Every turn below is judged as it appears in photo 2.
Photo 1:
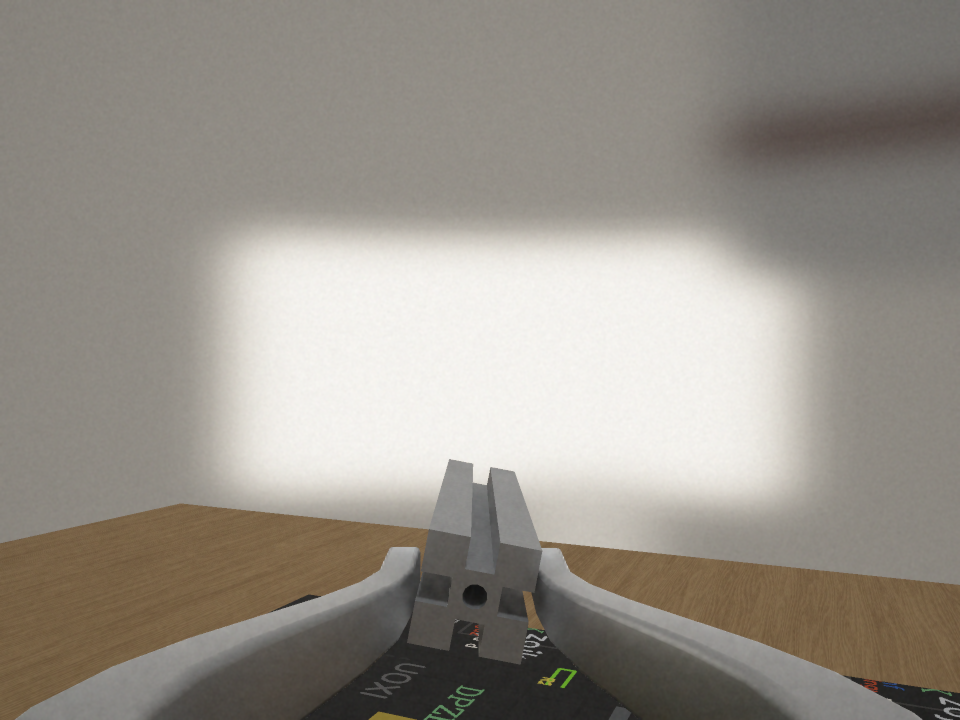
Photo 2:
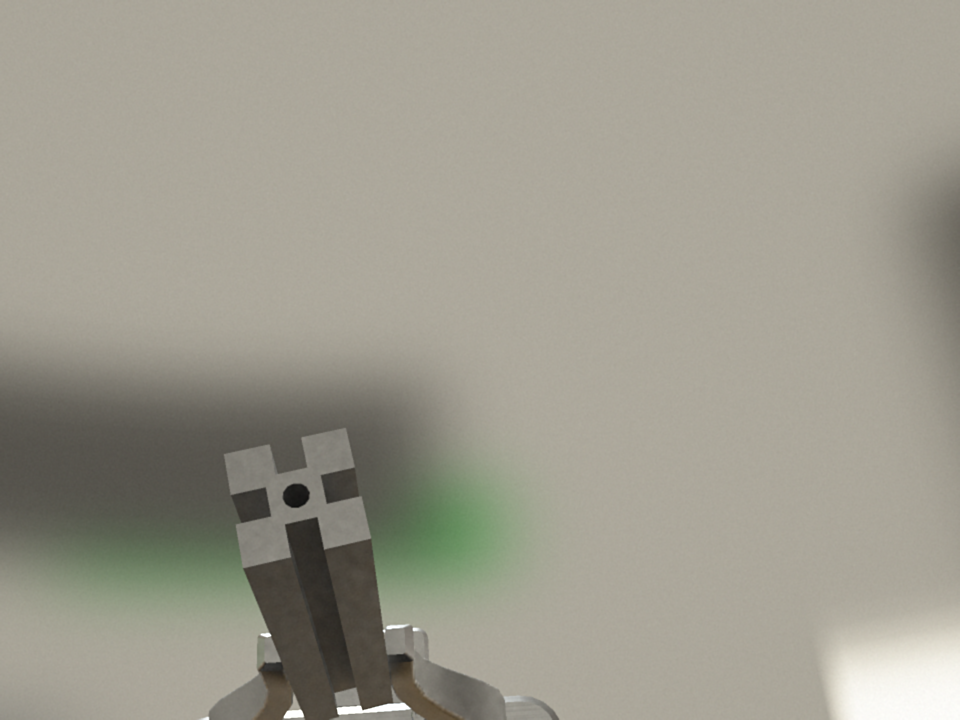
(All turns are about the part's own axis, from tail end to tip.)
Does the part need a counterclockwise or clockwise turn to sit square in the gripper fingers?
clockwise

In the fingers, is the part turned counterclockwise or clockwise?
counterclockwise
